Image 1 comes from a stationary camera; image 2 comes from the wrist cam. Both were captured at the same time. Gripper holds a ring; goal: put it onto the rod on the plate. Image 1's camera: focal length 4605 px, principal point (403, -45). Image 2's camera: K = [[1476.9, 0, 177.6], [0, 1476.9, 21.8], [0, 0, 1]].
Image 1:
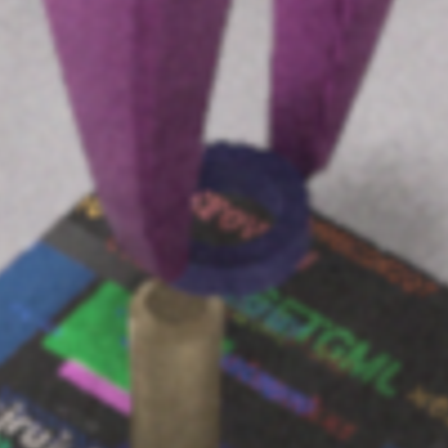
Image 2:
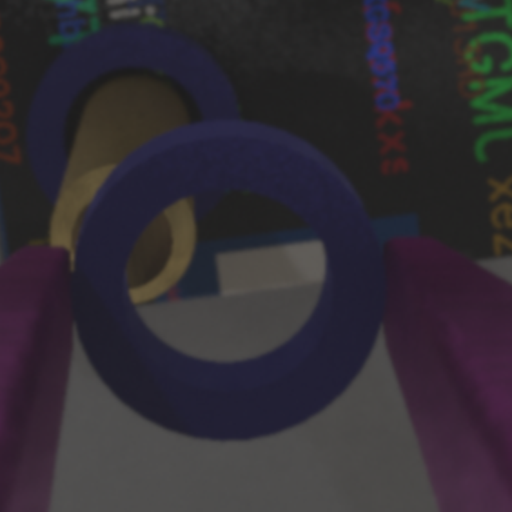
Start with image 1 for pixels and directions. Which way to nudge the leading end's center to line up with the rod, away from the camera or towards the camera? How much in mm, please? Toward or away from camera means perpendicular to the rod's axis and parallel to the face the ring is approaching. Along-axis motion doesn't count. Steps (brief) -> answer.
Image 1: leading end at (222, 235), rod at (176, 301)
Image 2: leading end at (225, 266), rod at (122, 241)
Let g be the gap along the axis, d the offset away from image 1's camera, and s the offset to the right in image 1
s ≈ 6.5 mm
In image 1 it looks 9.7 mm out along the axis: 0.68 g + 0.73 d - 0.01 s = 9.7
In image 2 it looks 1.1 mm out along the axis: 0.29 g - 0.75 d + 0.59 s = 1.1
Solving: g = 7.4 mm, d = 6.5 mm
=> Towards, 6.5 mm
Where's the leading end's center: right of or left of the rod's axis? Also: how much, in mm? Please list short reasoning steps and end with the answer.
Leading end at (222, 235), rod at (176, 301)
Gap along the axis ≈ 7.3 mm
Pushed straight on, it lands at (221, 269)
Its miss has a component of 44.9 px right
Scale that way ≈ 6.85 px/mm
Offset = 44.9 / 6.85 = 6.6 mm
=> Right, 6.6 mm
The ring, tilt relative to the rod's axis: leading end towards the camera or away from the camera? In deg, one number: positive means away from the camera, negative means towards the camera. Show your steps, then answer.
Leading end at (222, 235)
10 mm back along its center line: (223, 187)
If it were straight, that would be at (223, 187)
The difference has a component of 0.0 px away from the camera
At about 4.98 px/mm, that's 0.0 / 4.98 = 0.0 mm
Its tail end leans asin(0.0 / 10) = 0° that way
=> 0
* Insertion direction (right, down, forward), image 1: [-0.04, 0.73, 0.68]
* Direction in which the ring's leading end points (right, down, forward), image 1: [-0.04, 0.73, 0.68]
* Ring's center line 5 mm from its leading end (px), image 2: (227, 284)
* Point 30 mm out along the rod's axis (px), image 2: (107, 363)
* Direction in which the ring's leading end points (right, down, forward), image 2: [0.00, -0.14, 0.99]
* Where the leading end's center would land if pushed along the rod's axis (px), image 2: (222, 241)
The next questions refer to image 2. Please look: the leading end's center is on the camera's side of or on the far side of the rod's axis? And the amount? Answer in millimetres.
Far side, 0.1 mm
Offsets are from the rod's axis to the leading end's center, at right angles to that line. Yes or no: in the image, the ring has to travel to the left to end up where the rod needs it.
Yes
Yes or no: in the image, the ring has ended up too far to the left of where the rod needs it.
No
